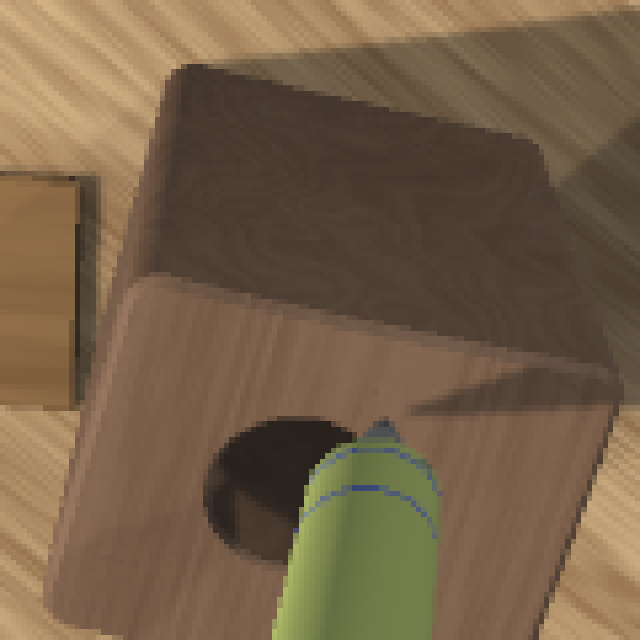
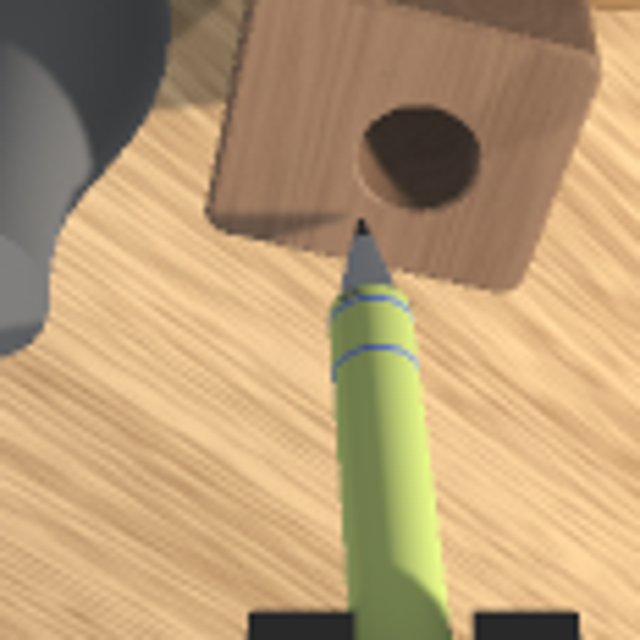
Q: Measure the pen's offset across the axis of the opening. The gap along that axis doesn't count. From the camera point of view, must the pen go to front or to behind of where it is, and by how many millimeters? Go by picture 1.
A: To behind, 7.8 mm

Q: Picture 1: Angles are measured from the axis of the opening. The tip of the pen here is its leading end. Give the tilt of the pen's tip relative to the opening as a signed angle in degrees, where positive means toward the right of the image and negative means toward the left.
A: +4.6°

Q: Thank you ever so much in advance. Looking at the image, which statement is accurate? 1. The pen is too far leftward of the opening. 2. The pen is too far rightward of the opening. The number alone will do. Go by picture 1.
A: 2

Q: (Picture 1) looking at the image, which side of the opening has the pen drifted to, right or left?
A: right

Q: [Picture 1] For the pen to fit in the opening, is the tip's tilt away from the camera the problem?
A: Yes

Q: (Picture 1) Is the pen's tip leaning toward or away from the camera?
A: It's leaning away from the camera.

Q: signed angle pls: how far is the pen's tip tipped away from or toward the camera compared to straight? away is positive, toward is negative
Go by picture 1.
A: +7.5°
